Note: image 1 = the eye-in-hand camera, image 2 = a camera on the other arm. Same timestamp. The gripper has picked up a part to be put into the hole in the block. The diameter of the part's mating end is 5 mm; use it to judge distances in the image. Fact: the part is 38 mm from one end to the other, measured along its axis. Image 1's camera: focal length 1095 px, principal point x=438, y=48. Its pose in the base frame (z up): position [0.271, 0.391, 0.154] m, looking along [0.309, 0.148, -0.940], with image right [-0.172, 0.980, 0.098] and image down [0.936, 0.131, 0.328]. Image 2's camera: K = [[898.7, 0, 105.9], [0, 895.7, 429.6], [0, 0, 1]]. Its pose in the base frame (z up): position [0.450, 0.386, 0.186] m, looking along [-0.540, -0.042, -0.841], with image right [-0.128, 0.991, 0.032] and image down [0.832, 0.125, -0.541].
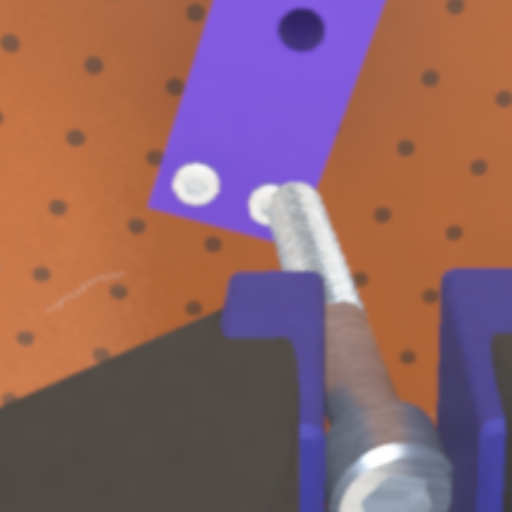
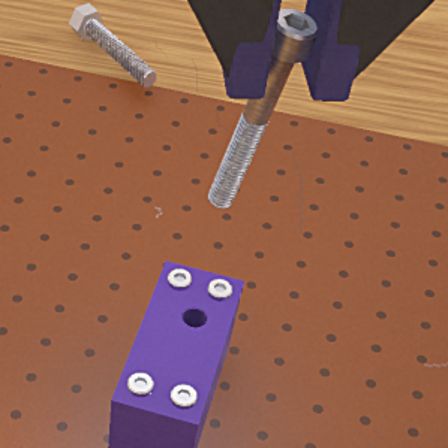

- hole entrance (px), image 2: x=194, y=317
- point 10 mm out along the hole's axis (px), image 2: x=199, y=288
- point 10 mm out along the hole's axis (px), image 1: x=299, y=58
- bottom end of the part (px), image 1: x=293, y=205
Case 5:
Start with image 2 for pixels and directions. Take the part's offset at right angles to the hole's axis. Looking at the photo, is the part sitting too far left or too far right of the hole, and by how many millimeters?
Too far right, 0.8 mm
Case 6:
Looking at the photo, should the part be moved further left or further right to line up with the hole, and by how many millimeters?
Further left, 0.8 mm
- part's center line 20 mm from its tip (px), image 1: x=336, y=330
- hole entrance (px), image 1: x=301, y=31
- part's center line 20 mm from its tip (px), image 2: x=256, y=115
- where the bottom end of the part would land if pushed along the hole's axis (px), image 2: x=195, y=329
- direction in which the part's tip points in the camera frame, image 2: [-0.21, 0.53, 0.82]
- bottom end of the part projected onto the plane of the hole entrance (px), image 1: x=302, y=58
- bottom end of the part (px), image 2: x=219, y=199
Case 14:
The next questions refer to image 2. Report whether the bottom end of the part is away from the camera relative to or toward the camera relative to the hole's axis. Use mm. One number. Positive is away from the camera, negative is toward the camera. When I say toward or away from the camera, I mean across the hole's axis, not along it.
-3.5
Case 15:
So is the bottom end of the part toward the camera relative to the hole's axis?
yes
